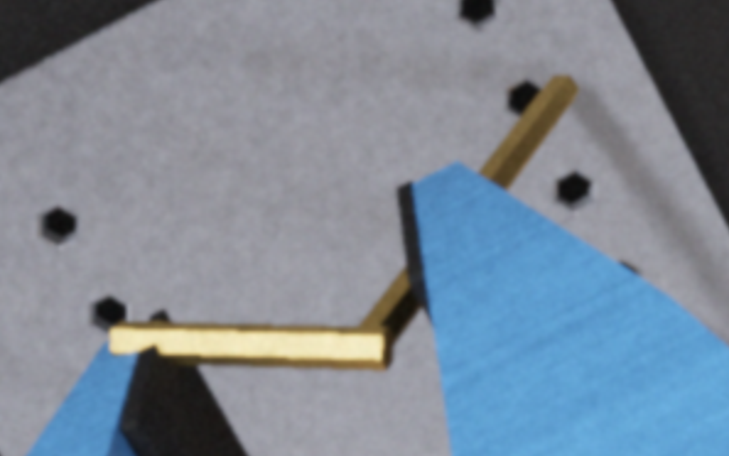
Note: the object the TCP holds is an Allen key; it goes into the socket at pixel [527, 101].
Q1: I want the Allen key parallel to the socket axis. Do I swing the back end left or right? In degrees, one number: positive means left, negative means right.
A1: -19
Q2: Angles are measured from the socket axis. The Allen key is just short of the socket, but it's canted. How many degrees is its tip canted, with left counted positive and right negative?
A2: -19°
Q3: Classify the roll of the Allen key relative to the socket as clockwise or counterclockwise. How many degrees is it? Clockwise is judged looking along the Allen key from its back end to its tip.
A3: Clockwise, 21 degrees
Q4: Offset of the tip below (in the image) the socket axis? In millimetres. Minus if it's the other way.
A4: -1.7
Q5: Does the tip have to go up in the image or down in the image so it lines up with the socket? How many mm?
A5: Down, 1.7 mm
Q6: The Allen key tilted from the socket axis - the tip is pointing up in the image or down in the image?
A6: Up
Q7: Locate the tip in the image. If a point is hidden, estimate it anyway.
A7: (563, 87)
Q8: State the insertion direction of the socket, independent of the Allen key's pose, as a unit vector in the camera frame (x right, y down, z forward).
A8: [0.02, -0.19, 0.98]
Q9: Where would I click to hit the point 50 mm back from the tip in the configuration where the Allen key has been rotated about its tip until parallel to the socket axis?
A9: (621, 219)
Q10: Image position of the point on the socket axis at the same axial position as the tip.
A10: (528, 105)
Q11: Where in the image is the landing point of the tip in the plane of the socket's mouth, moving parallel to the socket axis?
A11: (562, 84)
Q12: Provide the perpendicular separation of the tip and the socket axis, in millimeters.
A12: 3.7 mm
